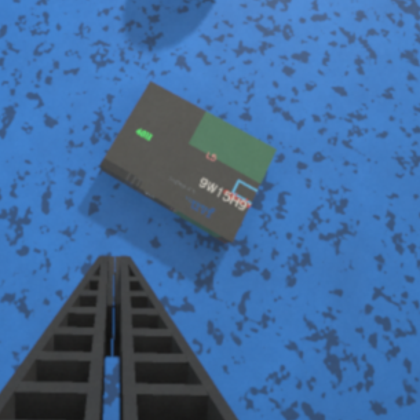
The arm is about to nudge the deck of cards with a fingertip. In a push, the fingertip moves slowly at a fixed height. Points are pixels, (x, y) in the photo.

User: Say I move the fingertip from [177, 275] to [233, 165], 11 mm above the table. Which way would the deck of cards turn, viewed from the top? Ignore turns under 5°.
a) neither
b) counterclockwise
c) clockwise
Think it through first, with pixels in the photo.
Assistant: In the photo, it goes mostly up.
The center of mass is at [186, 159].
The push's line passes right of the center of mass.
Pushing up, right of the center of mass, turns it counterclockwise.
Answer: b
